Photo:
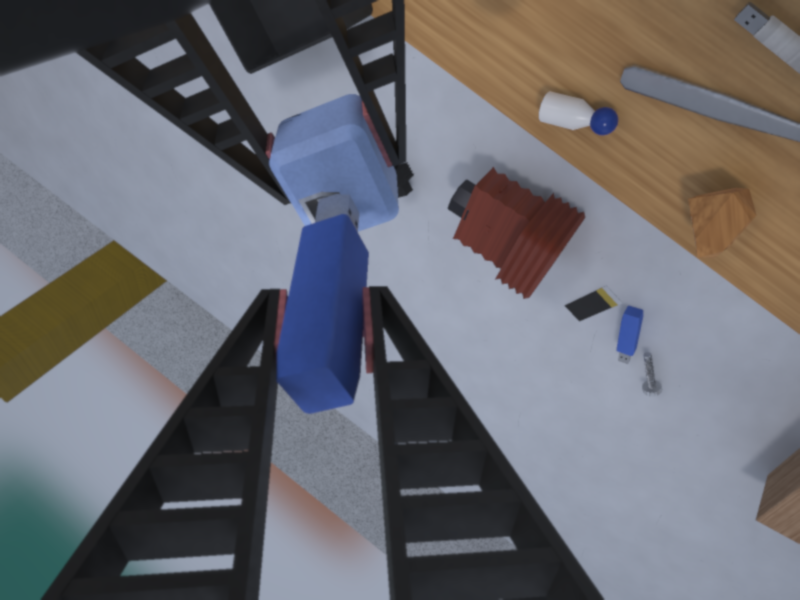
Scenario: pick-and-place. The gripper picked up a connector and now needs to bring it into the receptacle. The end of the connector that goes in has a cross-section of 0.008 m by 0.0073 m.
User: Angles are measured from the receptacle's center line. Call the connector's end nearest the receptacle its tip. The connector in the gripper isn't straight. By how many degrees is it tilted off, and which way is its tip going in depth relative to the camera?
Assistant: 3°, tip toward the camera
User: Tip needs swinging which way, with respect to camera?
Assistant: Away from the camera.
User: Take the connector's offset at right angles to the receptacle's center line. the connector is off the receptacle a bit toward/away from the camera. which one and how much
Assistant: toward, 3.3 mm
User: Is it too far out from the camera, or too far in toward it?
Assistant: Too far in toward the camera, 3.3 mm.
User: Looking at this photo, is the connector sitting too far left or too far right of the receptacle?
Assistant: It's sitting too far right.
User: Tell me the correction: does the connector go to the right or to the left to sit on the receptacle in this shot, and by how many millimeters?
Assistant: To the left, 3.2 millimeters
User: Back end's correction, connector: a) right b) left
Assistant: a
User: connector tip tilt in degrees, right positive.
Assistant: 3
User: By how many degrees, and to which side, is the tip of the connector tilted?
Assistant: 3° to the right
